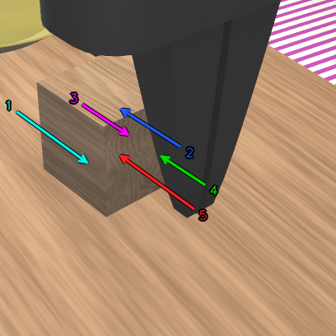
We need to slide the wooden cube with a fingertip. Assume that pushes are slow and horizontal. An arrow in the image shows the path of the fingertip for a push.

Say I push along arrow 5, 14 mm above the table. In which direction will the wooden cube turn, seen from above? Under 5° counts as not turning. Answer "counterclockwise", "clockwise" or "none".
none
